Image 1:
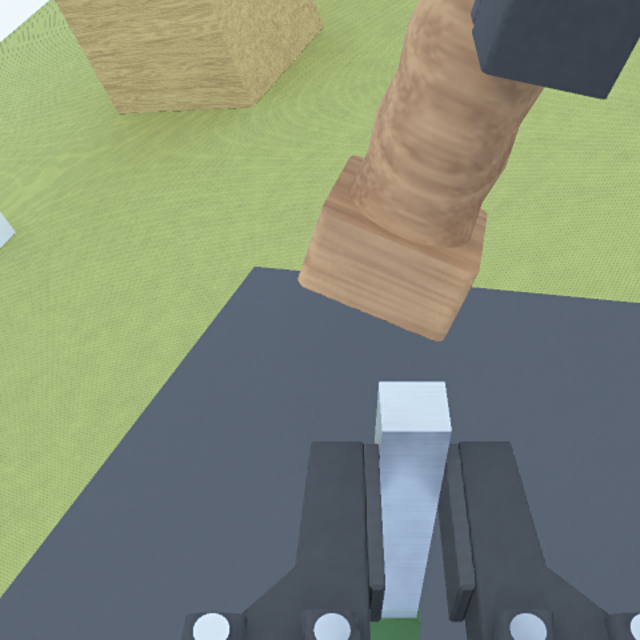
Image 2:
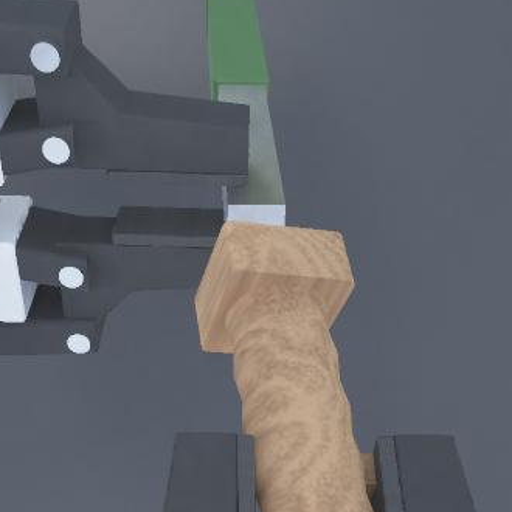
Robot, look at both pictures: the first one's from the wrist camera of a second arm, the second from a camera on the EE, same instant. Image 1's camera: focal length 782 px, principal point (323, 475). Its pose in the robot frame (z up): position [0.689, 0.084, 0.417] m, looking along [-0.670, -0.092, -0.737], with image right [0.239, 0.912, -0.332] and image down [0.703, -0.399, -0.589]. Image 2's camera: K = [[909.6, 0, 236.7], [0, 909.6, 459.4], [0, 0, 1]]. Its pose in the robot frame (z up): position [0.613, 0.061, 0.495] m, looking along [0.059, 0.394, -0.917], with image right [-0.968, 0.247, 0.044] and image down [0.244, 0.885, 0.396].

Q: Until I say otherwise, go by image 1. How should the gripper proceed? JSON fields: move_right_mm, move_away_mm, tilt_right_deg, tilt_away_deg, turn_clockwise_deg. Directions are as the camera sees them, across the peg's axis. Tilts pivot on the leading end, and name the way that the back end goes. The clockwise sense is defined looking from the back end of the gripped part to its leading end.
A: {"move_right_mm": 6.0, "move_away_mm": 0.8, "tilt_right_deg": -17, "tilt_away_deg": -9, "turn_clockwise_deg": -14}
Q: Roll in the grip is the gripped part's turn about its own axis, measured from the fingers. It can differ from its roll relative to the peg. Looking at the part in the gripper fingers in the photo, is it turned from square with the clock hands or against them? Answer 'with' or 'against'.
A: with
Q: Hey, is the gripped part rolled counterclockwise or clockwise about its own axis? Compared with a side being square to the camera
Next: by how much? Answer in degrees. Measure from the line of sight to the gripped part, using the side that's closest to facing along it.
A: 2° counterclockwise
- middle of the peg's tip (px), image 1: (414, 405)
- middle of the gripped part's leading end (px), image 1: (381, 279)
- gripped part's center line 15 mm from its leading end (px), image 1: (430, 165)
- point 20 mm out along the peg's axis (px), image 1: (428, 295)
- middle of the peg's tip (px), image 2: (255, 231)
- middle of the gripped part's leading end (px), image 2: (265, 267)
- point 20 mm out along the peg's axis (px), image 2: (263, 293)
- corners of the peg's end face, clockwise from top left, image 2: (227, 204), (285, 204), (282, 256), (227, 256)
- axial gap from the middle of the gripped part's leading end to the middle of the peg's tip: 22 mm
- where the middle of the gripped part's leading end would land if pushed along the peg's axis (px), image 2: (256, 198)
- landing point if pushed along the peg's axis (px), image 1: (372, 406)
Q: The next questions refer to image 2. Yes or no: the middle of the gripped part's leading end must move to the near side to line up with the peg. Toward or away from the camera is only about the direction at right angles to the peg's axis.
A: no
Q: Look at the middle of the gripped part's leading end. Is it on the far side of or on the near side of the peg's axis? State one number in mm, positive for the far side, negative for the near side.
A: -6
